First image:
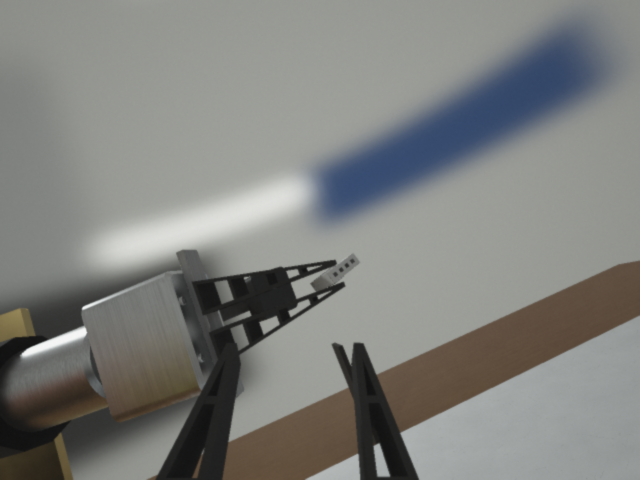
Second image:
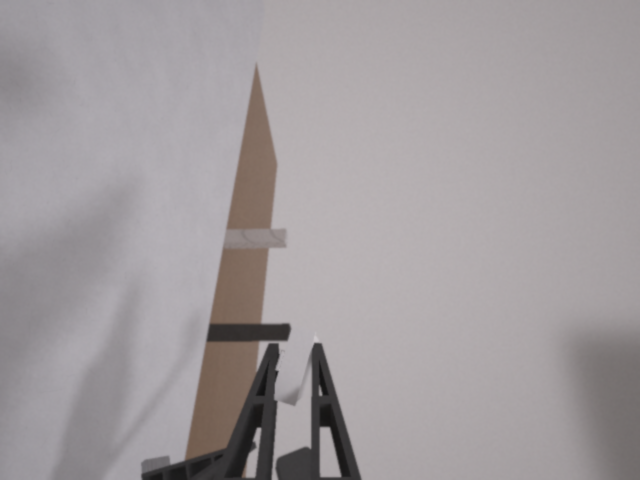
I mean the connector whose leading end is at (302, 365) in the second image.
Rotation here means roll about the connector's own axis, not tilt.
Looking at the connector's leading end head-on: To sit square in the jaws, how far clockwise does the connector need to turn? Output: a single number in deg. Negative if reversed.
16
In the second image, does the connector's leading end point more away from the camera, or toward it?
away
